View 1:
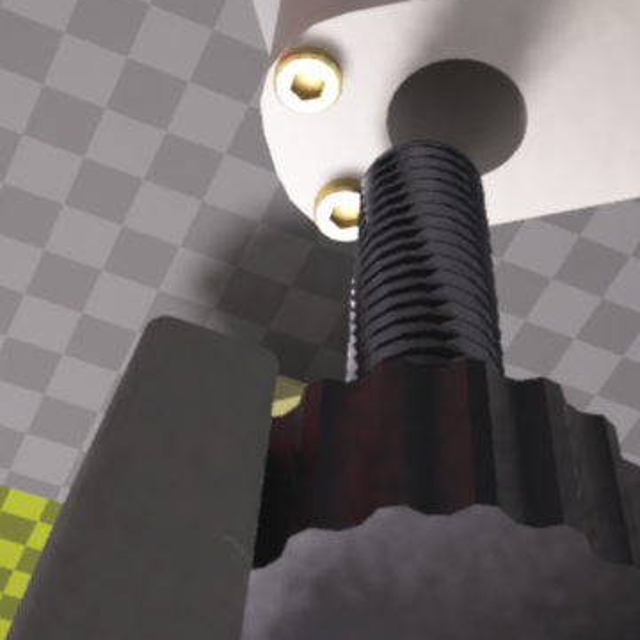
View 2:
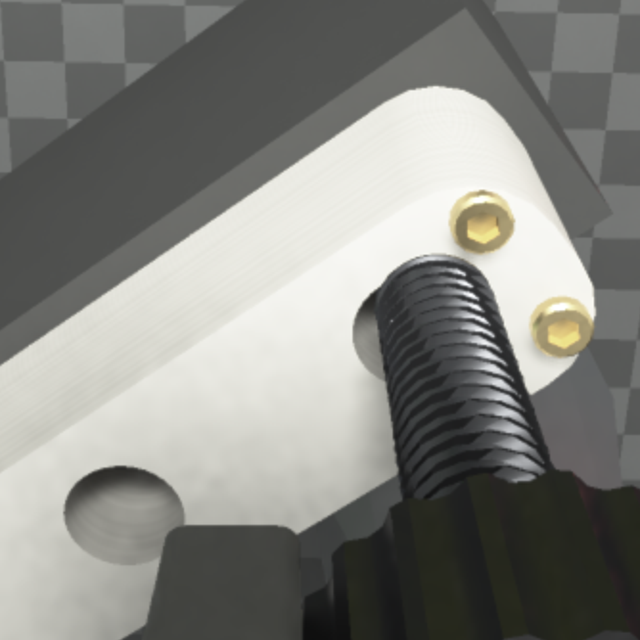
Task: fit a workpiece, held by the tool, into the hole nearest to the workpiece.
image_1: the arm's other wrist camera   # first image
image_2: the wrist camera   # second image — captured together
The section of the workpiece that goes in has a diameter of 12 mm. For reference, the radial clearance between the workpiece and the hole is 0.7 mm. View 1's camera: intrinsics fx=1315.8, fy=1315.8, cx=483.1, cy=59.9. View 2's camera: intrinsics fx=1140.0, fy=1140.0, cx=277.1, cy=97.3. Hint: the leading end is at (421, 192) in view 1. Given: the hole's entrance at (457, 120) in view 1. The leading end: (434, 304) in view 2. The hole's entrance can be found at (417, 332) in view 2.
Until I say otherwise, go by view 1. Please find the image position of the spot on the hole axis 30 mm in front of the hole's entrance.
(473, 327)

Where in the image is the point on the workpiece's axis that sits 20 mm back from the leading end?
(425, 325)

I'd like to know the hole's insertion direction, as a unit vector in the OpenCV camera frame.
[-0.06, -0.47, 0.88]

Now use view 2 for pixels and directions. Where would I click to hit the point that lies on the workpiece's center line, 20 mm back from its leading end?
(465, 434)

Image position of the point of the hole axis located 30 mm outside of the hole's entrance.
(454, 535)

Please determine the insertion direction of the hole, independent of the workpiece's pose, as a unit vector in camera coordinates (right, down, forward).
[0.02, -0.34, 0.94]

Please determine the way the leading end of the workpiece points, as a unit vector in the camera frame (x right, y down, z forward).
[0.00, -0.36, 0.93]

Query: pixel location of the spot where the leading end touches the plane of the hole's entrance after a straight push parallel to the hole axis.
(429, 281)

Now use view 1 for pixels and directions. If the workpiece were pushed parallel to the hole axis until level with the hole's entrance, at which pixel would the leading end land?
(421, 166)

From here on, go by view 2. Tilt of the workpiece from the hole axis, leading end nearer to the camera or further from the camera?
nearer

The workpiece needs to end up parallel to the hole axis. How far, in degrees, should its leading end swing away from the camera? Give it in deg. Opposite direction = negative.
+2

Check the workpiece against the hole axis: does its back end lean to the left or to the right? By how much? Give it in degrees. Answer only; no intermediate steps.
1° right

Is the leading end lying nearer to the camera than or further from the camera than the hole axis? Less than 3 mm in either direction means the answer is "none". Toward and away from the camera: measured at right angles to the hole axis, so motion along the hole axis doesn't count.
nearer

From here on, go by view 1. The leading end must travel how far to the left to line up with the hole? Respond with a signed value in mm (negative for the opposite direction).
-3.7

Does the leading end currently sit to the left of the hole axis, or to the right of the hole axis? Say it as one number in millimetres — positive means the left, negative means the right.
+3.7
